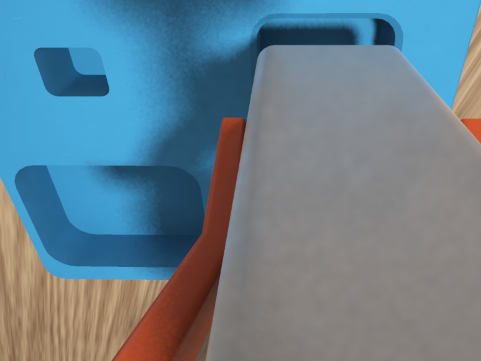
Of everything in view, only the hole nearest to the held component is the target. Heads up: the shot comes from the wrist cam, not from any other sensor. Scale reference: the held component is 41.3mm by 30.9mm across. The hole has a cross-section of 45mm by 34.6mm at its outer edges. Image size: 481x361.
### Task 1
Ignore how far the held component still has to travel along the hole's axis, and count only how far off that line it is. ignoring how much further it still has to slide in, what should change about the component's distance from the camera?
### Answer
make it closer
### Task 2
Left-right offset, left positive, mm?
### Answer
1 mm
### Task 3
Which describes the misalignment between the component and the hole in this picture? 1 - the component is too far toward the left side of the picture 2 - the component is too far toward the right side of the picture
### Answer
1
